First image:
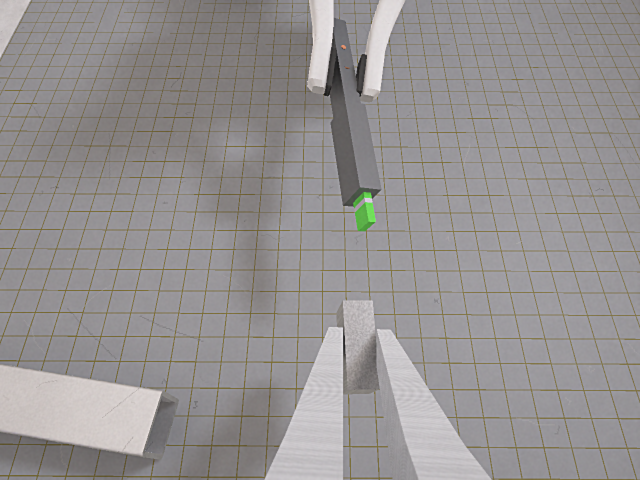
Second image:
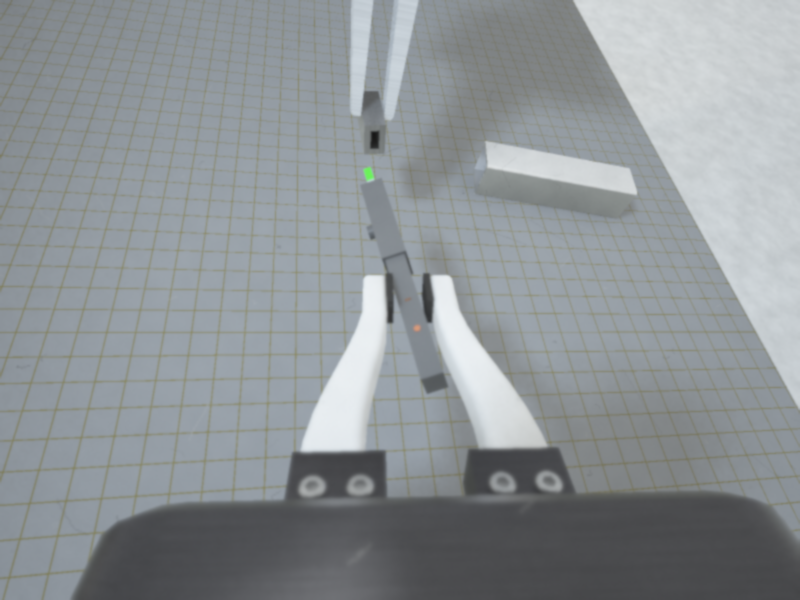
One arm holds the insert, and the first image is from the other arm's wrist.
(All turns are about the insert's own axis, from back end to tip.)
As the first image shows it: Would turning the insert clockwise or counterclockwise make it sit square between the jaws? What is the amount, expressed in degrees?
counterclockwise, 14.7°
